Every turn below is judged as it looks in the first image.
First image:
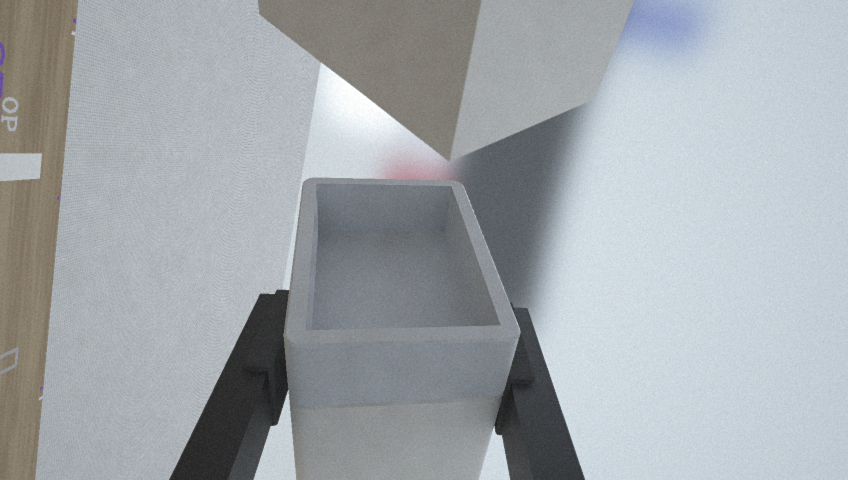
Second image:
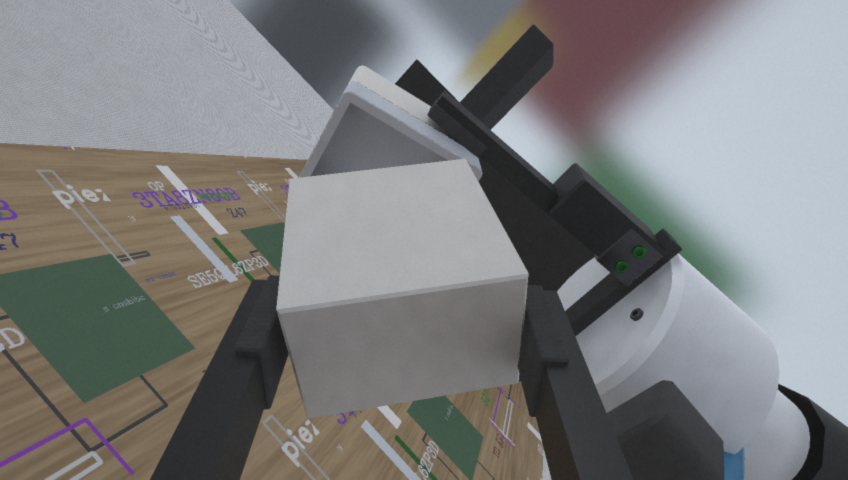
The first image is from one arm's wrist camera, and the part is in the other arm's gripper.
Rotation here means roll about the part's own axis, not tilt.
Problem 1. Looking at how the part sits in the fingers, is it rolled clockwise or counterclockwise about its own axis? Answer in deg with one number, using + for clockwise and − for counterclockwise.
-6
